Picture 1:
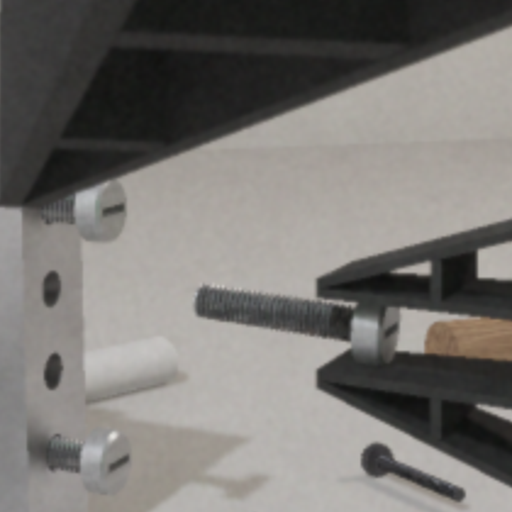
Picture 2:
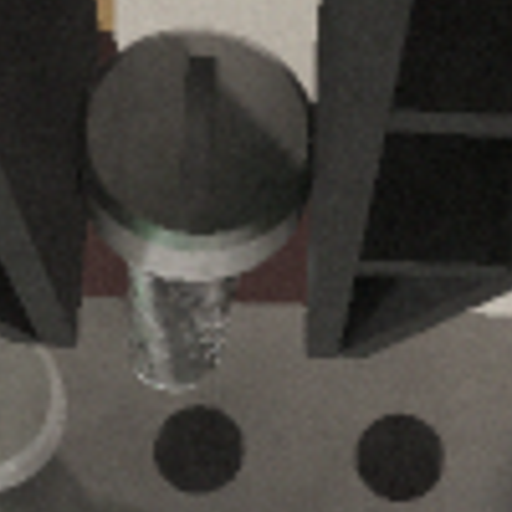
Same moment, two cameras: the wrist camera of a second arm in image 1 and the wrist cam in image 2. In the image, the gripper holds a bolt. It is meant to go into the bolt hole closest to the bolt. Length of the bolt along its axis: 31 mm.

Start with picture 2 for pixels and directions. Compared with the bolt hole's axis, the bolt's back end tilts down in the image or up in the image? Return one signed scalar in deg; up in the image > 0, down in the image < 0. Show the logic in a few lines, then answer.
Tip at [174, 345]
30 mm back along its center line: [196, 144]
If it were straight, that would be at [154, 157]
The difference has a component of 14.0 px up in the image
At about 19.87 px/mm, that's 14.0 / 19.87 = 0.7 mm
Its back end leans asin(0.7 / 30) = 1° that way, so its tip points down in the image
So: +1

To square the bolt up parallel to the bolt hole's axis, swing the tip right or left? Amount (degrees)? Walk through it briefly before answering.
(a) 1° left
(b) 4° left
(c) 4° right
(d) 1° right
Tip at [174, 345]
30 mm back along its center line: [196, 144]
If it were straight, that would be at [154, 157]
The difference has a component of 42.2 px right
At about 21.52 px/mm, that's 42.2 / 21.52 = 2.0 mm
Its back end leans asin(2.0 / 30) = 4° that way, so its tip points left
So: c

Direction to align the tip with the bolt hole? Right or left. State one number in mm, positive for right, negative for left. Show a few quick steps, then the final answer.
Tip at [174, 345], bolt hole at [199, 449]
Gap along the axis ≈ 28.6 mm
Pushed straight in, it lands at [186, 459]
Its miss has a component of 12.1 px left
Scale that way ≈ 13.63 px/mm
Offset = 12.1 / 13.63 = 0.9 mm
So: +0.9

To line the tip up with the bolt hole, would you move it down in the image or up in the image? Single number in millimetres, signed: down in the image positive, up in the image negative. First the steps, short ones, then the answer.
Tip at [174, 345], bolt hole at [199, 449]
Gap along the axis ≈ 28.6 mm
Pushed straight in, it lands at [186, 459]
Its miss has a component of 10.3 px down in the image
Scale that way ≈ 13.27 px/mm
Offset = 10.3 / 13.27 = 0.8 mm
So: -0.8
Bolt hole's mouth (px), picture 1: [51, 289]
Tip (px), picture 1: [199, 299]
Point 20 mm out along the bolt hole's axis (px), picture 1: [154, 299]
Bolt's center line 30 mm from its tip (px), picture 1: [381, 329]
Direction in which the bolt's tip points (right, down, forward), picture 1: [-0.84, -0.09, 0.54]
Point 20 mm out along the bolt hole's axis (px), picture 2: [193, 373]
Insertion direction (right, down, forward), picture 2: [-0.05, 0.34, 0.94]
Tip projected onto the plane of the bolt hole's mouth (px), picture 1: [49, 285]
